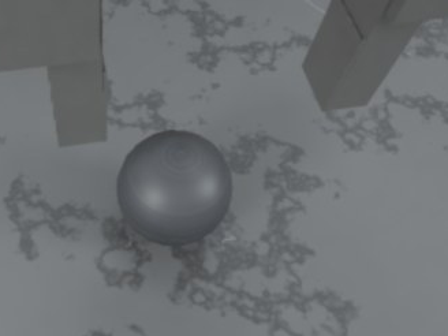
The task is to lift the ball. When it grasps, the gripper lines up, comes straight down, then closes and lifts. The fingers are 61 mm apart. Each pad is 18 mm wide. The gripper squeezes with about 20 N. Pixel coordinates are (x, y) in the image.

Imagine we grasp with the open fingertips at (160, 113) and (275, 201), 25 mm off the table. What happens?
It slips out as the fingers close.
